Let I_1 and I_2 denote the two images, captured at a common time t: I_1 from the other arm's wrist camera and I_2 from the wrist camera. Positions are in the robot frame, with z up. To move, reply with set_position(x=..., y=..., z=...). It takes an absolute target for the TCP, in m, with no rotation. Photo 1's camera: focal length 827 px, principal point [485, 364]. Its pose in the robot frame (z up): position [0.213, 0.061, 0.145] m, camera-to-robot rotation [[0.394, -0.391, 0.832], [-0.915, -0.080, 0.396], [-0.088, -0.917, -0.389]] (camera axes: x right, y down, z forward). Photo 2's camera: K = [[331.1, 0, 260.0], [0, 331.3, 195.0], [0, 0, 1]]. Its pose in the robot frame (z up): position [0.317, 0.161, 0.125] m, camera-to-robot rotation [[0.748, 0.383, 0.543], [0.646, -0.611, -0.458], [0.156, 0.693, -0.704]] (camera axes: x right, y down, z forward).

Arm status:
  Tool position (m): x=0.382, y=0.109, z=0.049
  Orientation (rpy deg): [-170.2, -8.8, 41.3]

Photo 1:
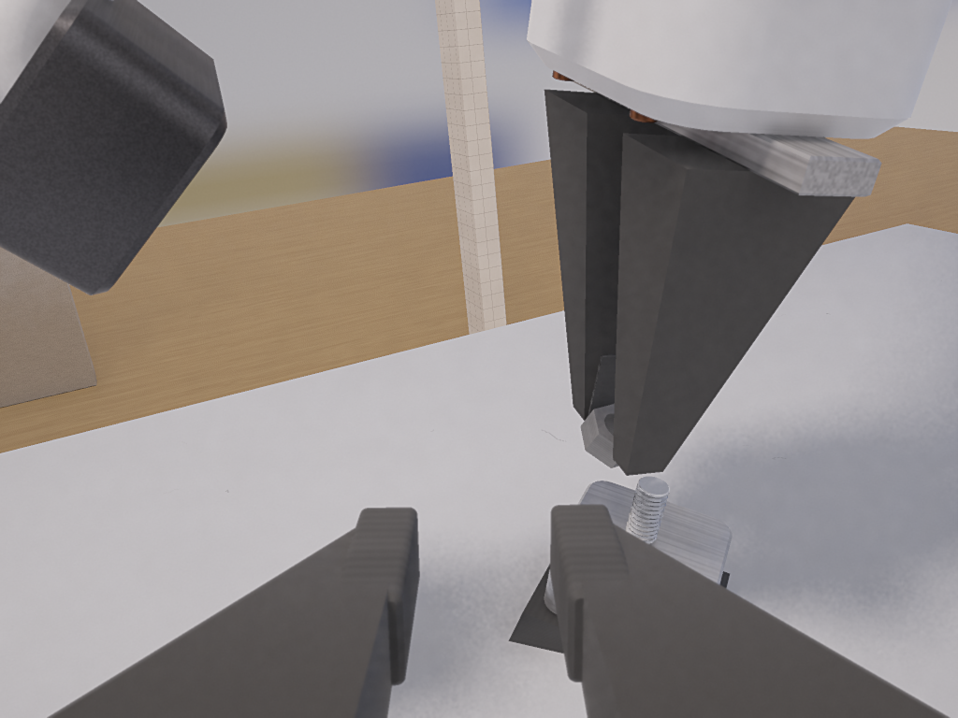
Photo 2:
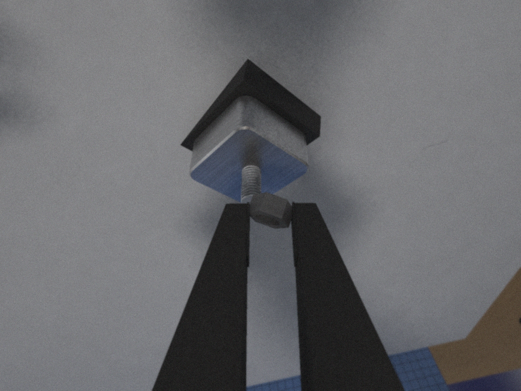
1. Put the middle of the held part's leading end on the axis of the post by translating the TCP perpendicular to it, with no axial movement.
set_position(x=0.383, y=0.096, z=0.046)
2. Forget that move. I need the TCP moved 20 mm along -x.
set_position(x=0.362, y=0.109, z=0.049)
